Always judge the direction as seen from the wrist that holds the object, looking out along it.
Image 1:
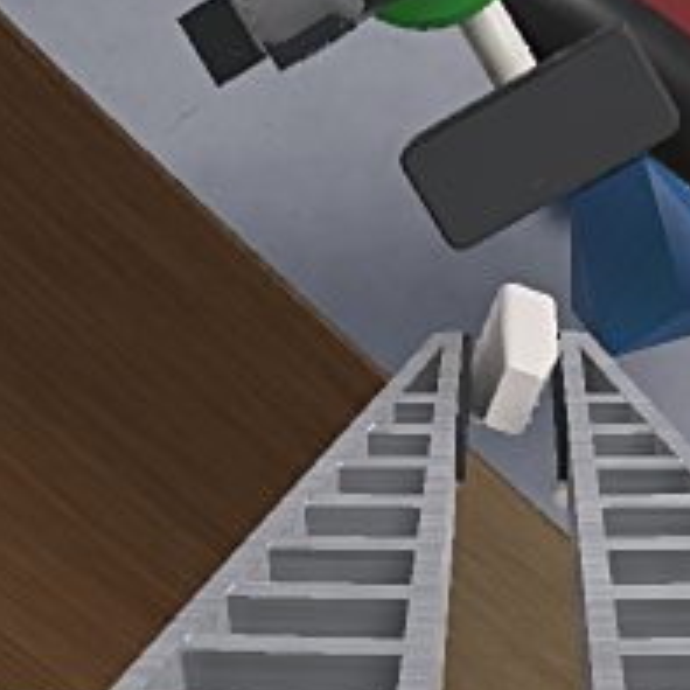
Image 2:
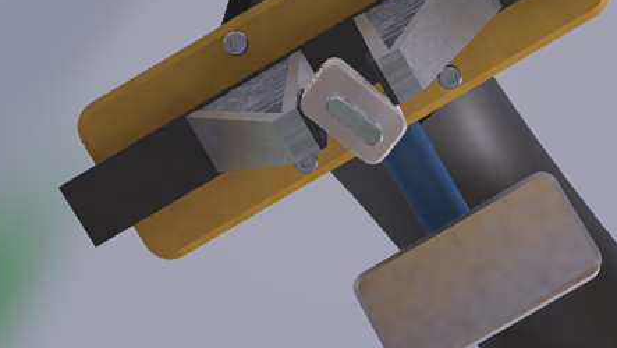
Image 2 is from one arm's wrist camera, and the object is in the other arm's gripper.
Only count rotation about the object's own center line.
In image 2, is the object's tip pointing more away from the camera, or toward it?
toward
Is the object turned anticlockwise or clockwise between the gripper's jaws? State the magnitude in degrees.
20.9° clockwise
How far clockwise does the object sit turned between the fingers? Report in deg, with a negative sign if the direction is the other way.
20.9
